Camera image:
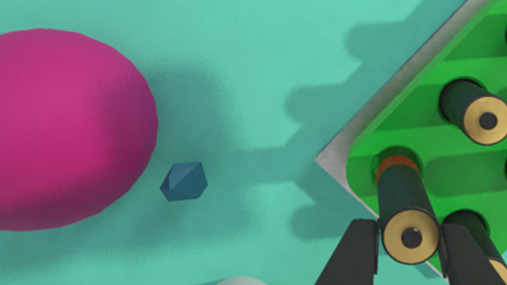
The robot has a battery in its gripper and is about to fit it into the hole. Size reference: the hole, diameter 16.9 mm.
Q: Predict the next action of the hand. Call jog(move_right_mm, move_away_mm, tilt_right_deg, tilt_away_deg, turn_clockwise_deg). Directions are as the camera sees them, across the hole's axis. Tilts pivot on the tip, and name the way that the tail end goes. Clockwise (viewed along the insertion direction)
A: jog(0.2, -0.6, 0, 0, 0)

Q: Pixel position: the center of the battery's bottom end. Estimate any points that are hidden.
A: (397, 175)

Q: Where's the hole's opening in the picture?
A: (396, 171)

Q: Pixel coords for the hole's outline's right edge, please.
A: (420, 165)

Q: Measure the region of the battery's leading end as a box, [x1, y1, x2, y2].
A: [376, 155, 418, 196]

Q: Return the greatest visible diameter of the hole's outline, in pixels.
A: 49 px

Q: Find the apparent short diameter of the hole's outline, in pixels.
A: 48 px

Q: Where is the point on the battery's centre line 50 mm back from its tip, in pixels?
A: (411, 236)

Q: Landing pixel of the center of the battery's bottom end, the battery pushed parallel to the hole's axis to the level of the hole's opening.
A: (396, 172)
